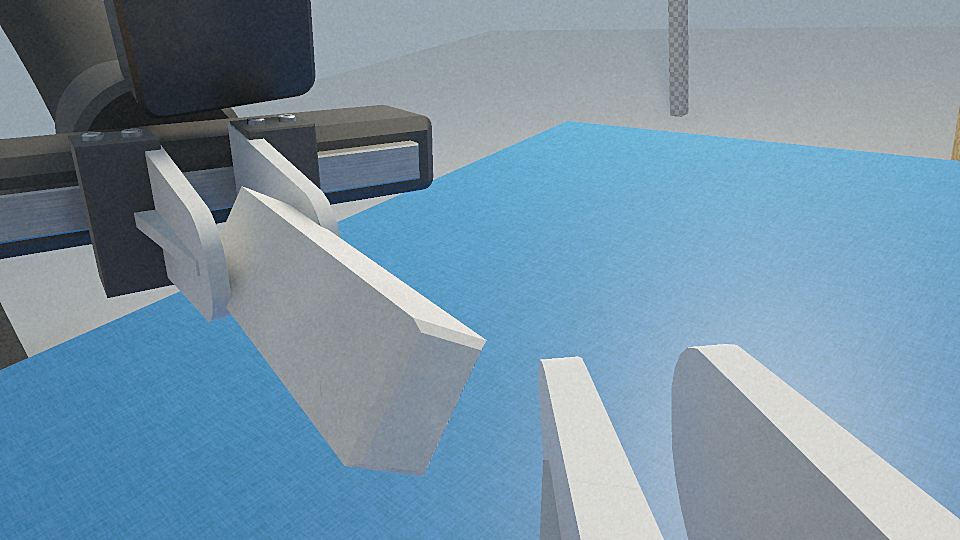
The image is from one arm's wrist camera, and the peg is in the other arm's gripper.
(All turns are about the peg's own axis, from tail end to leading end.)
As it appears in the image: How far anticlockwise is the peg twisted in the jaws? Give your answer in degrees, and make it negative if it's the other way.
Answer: -30
